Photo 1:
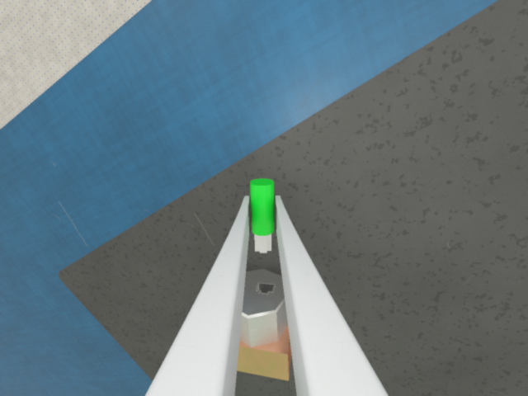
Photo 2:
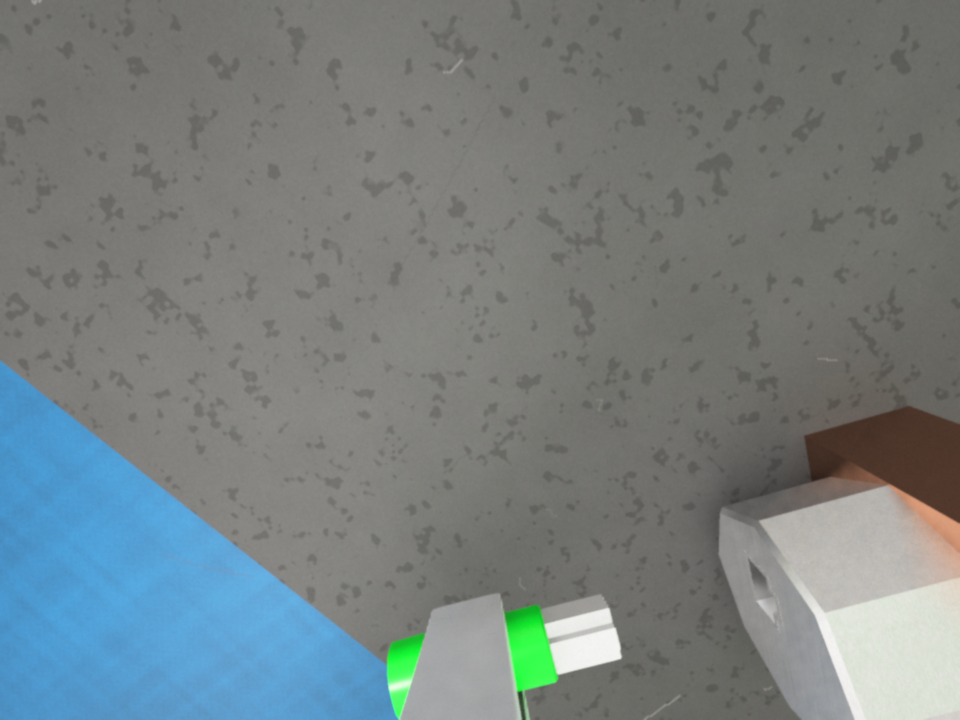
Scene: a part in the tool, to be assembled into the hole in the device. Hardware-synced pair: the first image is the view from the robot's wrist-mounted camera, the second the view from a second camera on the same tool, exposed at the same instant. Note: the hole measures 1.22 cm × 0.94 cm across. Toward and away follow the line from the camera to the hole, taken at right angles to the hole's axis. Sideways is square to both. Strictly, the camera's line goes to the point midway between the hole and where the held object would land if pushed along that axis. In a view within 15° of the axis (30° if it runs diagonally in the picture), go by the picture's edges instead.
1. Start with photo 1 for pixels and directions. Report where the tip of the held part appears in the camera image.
(263, 248)
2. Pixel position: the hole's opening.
(265, 287)
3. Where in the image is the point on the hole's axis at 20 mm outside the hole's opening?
(263, 265)
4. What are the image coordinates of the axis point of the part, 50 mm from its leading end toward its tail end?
(262, 183)
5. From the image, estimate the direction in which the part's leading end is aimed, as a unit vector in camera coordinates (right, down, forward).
[0.01, 0.92, 0.38]
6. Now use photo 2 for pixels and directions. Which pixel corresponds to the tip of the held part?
(611, 625)
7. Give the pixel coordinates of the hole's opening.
(761, 589)
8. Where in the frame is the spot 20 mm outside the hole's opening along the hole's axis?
(674, 613)
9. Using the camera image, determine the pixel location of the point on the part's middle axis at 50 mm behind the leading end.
(401, 678)
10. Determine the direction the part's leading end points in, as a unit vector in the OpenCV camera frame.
[0.97, -0.24, 0.00]
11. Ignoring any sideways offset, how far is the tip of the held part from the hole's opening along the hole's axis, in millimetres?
34 mm
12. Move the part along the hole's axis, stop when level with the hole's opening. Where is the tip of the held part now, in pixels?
(757, 585)
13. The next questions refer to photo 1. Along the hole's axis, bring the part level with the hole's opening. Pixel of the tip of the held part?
(265, 286)
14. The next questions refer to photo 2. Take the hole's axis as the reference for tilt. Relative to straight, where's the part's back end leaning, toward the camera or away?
It's leaning toward the camera.
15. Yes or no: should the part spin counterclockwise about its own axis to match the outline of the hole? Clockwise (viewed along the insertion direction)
No
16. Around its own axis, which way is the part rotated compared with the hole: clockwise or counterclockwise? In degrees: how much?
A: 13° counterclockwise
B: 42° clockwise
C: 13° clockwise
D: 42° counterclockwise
A
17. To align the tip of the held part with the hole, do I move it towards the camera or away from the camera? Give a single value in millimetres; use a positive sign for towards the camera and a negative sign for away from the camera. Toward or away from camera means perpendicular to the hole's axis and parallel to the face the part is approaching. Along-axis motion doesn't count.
1
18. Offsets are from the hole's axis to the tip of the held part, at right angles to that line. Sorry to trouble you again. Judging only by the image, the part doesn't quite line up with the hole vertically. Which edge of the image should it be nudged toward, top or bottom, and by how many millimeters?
Bottom, 1 mm
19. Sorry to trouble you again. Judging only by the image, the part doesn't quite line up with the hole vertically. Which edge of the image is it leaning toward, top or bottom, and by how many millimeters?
Top, 1 mm
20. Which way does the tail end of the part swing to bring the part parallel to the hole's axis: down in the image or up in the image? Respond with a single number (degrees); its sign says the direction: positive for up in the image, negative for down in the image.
-1
